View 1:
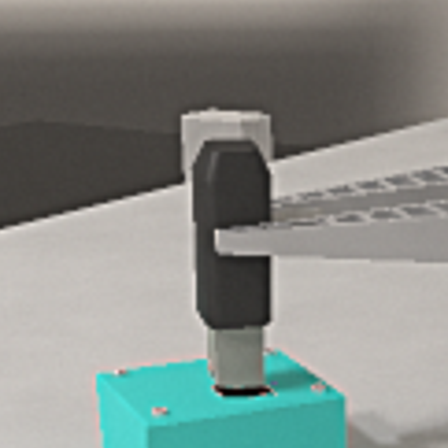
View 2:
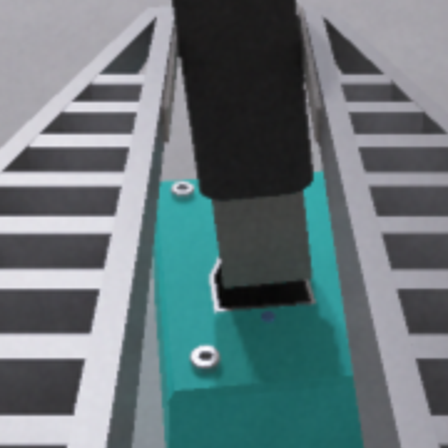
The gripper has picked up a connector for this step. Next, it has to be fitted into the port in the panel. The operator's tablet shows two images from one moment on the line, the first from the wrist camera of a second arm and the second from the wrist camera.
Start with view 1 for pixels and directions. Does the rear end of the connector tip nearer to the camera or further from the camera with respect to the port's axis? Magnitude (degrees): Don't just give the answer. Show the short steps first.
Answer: If it were straight, the connector would be seen about 72° from end-on
It's seen about 66° from end-on
Its rear end leans 72 - 66 = 6° nearer to the camera, so its bottom points further from the camera
Final answer: 6° nearer
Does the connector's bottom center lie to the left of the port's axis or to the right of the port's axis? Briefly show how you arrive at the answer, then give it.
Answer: Bottom at x=235, y=377, port at x=241, y=388
Gap along the axis ≈ 2.7 mm
Pushed straight in, it lands at x=236, y=388
Its miss has a component of 5.4 px to the left
Scale that way ≈ 3.84 px/mm
Offset = 5.4 / 3.84 = 1.4 mm
Final answer: Left
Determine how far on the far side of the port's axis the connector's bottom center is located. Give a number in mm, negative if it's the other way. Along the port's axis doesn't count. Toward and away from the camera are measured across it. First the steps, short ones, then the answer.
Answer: View 1: bottom at x=235, y=377, port at x=241, y=388
View 2: bottom at x=266, y=259, port at x=259, y=278
Let g be the gap along the axis, d the offset away from view 1's camera, and s the offset to the right in view 1
s ≈ -1.4 mm
In view 1 it looks 2.9 mm out along the axis: 0.95 g + 0.31 d = 2.9
In view 2 it looks 1.2 mm across the axis (right is positive): 0.98 d - 0.19 s = 1.2
Solving: g = 2.7 mm, d = 1.0 mm
Final answer: 1.0
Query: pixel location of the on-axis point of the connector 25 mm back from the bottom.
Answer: x=233, y=283
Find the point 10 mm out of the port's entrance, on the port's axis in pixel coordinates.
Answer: x=239, y=351
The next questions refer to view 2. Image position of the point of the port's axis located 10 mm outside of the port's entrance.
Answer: x=259, y=224
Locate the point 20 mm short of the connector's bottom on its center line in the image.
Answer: x=253, y=148
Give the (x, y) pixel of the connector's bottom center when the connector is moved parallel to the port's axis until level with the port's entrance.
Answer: x=266, y=274
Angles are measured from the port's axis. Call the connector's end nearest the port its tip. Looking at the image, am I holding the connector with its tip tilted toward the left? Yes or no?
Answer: No
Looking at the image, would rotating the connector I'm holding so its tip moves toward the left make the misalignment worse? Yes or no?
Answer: No
